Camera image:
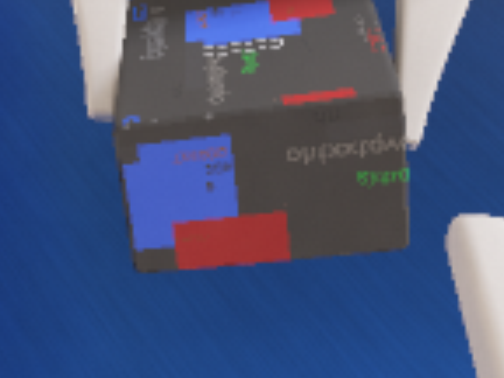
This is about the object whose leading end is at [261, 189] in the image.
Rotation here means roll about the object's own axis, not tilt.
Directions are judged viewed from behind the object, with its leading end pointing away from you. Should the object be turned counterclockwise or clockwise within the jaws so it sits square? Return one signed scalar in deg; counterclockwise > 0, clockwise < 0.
14.1

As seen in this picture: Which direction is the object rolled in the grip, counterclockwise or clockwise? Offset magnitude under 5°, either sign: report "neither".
Counterclockwise

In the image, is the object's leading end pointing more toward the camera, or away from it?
Toward

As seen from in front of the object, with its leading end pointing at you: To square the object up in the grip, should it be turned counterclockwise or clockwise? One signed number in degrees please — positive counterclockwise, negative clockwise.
-14.1

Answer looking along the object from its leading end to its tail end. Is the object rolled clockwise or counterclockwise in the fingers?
Counterclockwise
